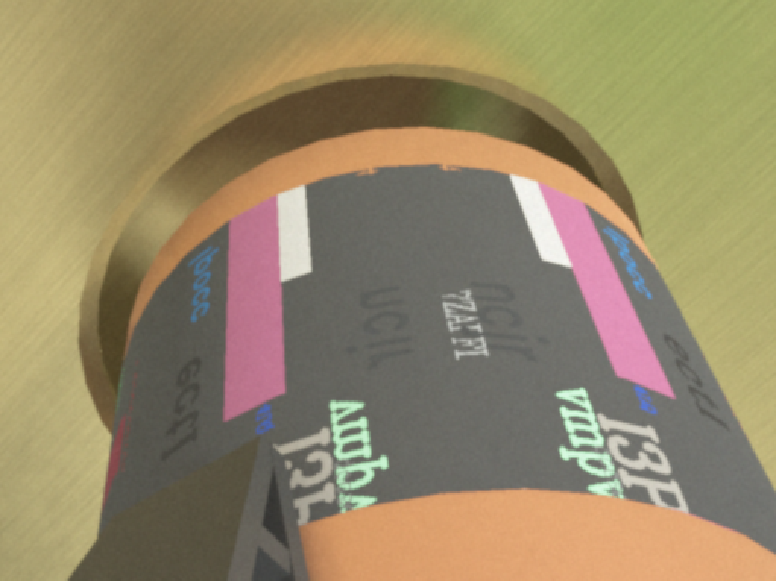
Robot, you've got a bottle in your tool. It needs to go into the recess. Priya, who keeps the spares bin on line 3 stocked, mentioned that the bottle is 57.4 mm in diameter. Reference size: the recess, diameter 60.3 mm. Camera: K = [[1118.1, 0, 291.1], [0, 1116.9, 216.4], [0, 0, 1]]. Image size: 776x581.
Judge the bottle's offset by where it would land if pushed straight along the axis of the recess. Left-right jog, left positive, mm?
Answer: 1.7 mm
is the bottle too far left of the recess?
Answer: no
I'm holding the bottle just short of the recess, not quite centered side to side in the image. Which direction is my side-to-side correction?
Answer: Leftward.
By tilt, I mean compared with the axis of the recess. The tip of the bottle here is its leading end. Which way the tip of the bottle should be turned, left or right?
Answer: It should be turned to the left.
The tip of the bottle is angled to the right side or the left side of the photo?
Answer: It is angled to the right side.
